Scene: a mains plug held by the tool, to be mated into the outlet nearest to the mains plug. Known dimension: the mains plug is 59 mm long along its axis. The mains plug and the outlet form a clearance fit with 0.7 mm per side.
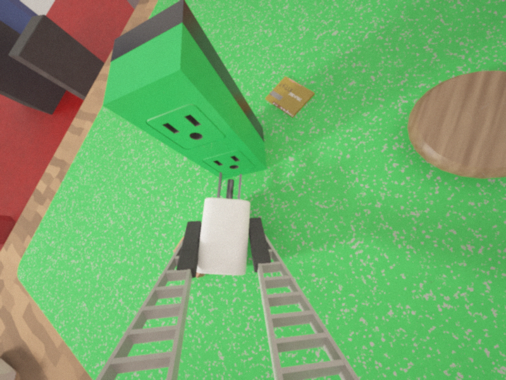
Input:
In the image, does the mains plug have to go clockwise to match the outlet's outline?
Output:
No.

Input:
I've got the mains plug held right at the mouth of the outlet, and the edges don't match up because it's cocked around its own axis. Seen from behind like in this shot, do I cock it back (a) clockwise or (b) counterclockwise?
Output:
b

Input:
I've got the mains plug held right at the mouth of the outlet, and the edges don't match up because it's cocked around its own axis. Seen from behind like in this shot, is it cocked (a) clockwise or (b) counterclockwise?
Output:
a

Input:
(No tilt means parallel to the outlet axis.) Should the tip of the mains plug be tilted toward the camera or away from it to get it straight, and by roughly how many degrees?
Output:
Away from the camera, 4°

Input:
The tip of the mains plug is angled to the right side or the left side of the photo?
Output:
It is angled to the right side.

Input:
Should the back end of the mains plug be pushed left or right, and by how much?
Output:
Right, 7°

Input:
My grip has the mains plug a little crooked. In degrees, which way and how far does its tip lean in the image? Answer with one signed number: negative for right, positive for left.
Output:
-7°
